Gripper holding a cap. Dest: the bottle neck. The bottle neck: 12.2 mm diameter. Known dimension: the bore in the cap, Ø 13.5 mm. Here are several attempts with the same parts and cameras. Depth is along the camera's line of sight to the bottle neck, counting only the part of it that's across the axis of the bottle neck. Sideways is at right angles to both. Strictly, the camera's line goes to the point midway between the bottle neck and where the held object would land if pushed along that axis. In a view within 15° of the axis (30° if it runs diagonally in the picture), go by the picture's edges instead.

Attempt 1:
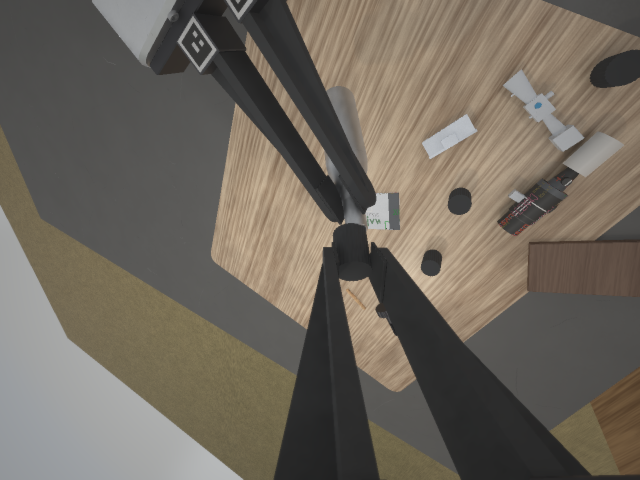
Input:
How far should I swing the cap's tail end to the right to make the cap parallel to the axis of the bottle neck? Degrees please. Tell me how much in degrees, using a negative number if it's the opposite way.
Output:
+1
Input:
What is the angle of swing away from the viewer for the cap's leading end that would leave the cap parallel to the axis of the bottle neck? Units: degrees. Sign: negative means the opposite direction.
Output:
-10
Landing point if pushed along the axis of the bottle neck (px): (349, 231)
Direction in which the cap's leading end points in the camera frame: [-0.01, -0.78, 0.63]

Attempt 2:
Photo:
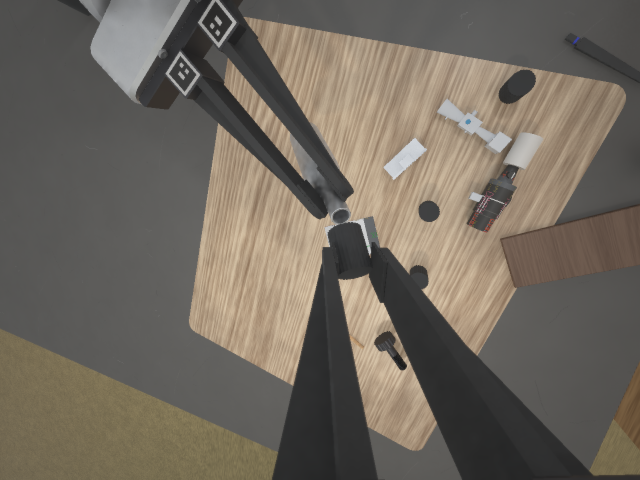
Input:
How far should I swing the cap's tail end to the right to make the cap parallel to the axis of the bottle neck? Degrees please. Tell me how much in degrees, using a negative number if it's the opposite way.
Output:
+8
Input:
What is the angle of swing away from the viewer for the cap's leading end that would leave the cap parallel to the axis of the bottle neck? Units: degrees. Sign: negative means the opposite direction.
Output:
+19
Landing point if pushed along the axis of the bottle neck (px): (337, 216)
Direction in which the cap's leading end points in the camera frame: [-0.19, -0.89, 0.42]

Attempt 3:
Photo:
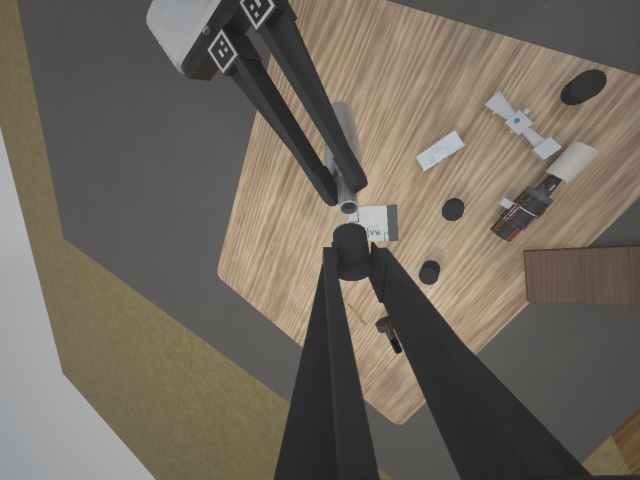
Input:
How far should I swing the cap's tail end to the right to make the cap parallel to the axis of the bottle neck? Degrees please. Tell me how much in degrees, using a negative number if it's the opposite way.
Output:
0
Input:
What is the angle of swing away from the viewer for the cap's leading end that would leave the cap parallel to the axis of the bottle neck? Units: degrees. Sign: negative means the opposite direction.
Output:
0
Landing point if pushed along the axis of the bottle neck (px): (346, 206)
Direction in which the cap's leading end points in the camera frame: [-0.01, -0.78, 0.63]

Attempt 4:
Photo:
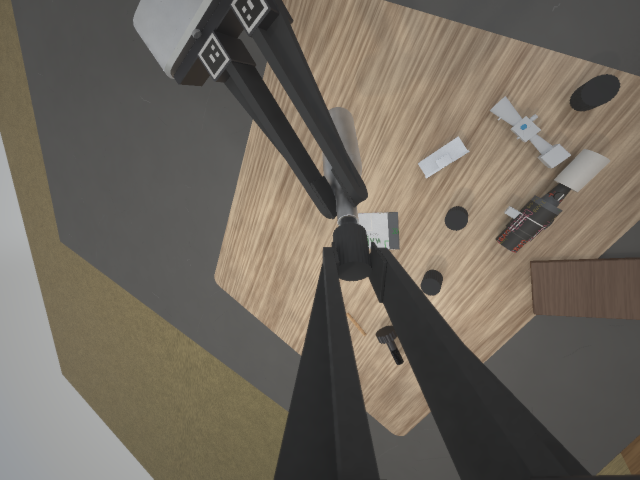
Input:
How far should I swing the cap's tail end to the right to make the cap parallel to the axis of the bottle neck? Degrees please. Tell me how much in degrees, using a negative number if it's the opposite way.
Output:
0
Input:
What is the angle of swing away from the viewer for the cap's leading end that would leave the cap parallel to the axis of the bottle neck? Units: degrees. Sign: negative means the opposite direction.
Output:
0
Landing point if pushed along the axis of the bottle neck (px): (348, 222)
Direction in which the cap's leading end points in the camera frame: [-0.01, -0.78, 0.63]

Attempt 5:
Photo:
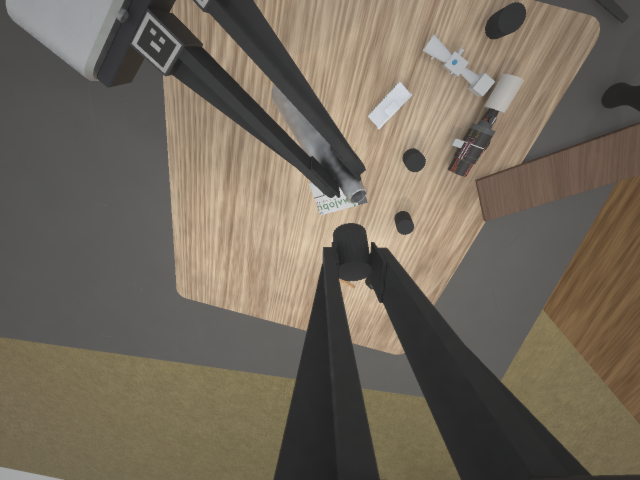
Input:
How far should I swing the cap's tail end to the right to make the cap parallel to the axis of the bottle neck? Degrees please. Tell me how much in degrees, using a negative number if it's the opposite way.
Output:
+18
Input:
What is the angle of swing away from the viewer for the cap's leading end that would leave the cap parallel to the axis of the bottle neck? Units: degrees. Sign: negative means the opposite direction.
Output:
-19
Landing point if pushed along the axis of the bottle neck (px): (334, 209)
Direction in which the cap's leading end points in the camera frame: [-0.01, -0.78, 0.63]

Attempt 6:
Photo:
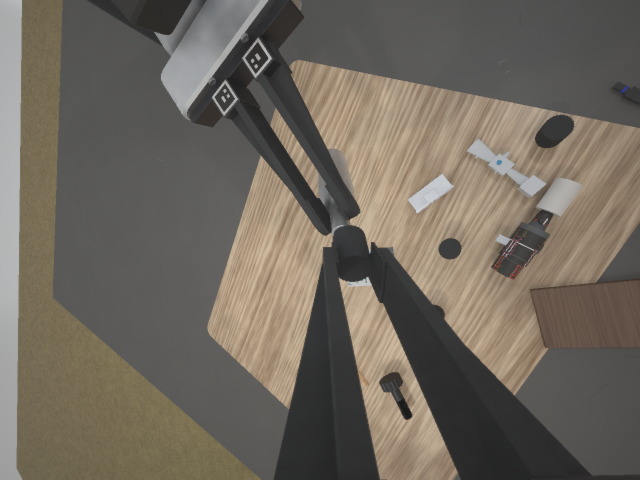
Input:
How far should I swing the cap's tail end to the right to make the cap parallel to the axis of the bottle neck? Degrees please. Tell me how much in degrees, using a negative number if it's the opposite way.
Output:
0
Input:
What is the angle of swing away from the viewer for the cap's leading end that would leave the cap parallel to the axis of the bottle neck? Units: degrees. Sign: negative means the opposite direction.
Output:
+2
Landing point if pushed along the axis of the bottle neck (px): (347, 229)
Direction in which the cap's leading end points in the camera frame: [-0.02, -0.63, 0.78]

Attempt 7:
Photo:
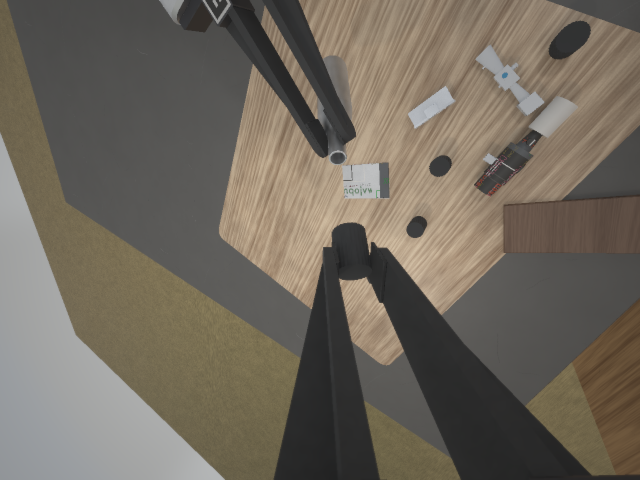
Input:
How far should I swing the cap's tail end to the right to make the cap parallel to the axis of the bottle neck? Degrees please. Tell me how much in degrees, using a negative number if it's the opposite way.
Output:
-2
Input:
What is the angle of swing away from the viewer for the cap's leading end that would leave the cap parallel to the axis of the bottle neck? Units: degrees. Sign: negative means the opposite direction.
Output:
0
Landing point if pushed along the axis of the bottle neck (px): (342, 158)
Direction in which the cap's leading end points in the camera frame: [-0.05, -0.84, 0.54]

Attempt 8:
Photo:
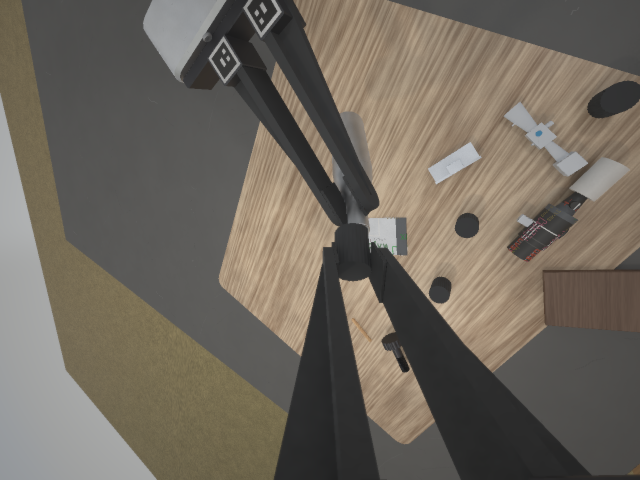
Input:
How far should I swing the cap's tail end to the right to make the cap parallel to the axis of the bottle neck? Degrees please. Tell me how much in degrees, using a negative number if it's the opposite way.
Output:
+2
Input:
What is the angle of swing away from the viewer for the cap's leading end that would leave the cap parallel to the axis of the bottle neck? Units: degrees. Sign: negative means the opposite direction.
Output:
0
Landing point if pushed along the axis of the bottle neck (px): (350, 230)
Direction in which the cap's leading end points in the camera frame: [0.04, -0.78, 0.63]
